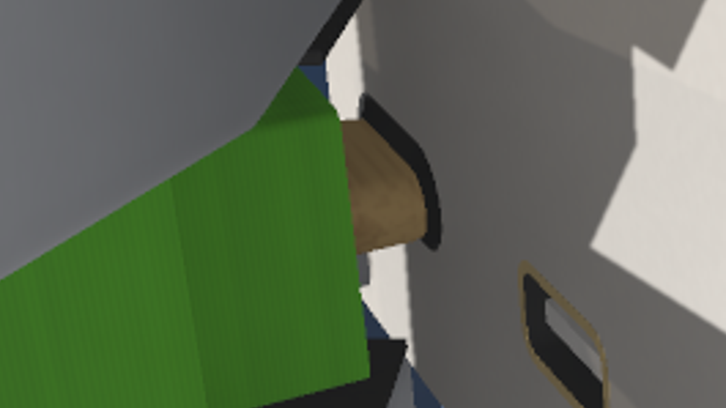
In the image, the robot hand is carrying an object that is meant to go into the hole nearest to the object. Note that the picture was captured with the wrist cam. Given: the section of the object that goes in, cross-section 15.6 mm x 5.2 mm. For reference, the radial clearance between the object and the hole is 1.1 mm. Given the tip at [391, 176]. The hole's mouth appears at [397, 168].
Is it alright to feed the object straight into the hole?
Yes. It's lined up and straight, so push it straight in.

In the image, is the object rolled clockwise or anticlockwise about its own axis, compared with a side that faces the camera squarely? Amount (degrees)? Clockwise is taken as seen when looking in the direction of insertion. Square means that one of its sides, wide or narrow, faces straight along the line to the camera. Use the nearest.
24° clockwise
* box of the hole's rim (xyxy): [359, 95, 440, 247]
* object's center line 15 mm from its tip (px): [176, 222]
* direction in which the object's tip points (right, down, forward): [0.89, -0.20, 0.41]

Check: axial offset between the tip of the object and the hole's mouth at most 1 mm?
yes
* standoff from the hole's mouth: 0.5 mm
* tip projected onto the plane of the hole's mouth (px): [398, 174]
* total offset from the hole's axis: 0.4 mm
